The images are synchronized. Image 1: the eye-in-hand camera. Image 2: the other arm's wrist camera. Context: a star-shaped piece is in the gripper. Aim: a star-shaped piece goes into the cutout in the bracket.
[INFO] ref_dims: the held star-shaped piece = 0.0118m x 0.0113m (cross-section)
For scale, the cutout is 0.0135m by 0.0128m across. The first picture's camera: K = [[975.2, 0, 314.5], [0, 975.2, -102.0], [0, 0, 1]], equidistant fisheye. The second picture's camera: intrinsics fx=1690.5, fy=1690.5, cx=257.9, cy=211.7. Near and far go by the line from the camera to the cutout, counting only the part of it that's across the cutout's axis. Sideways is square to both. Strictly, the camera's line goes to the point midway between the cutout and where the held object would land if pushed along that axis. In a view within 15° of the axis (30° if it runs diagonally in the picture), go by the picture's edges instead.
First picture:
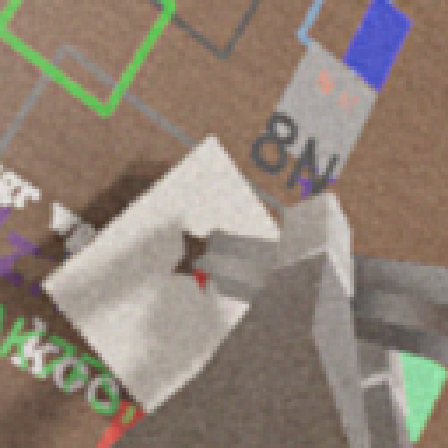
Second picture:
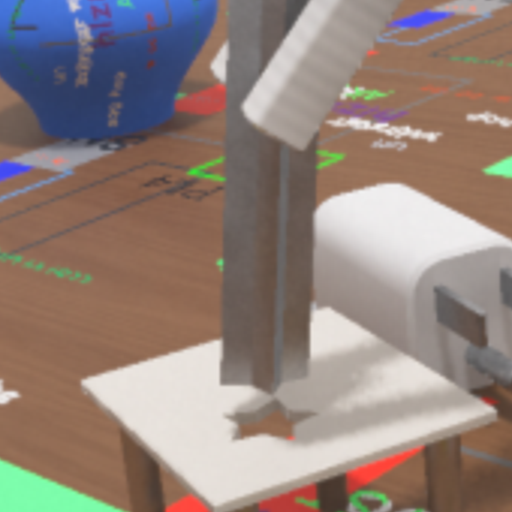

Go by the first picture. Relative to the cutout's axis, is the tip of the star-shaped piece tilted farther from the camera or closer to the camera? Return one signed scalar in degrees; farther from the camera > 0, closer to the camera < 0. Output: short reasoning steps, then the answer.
If it were straight, the star-shaped piece would be seen about 32° from end-on
It's seen about 24° from end-on
Its back end leans 32 - 24 = 8° closer to the camera, so its tip points farther from the camera
So: +8
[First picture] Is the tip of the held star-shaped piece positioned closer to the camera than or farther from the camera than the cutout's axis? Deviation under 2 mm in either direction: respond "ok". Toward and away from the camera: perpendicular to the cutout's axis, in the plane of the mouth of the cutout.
ok
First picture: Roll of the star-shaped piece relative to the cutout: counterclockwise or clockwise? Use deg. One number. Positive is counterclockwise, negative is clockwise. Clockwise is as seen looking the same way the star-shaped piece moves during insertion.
-13
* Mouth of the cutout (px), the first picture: (203, 258)
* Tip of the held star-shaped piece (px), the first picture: (224, 260)
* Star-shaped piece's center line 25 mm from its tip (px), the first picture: (291, 277)
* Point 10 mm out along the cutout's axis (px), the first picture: (233, 264)
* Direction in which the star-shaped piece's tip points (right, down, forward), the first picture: [-0.48, 0.23, 0.85]
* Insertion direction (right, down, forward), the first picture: [-0.59, 0.20, 0.78]
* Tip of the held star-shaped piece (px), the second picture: (261, 374)
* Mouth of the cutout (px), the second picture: (268, 421)
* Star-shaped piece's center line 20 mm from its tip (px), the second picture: (265, 232)
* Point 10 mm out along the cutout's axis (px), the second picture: (259, 352)
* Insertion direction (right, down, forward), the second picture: [0.11, 0.94, 0.32]
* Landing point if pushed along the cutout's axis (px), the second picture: (266, 422)
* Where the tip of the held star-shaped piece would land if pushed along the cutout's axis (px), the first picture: (204, 255)
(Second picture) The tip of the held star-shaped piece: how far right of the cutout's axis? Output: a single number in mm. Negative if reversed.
-0.2
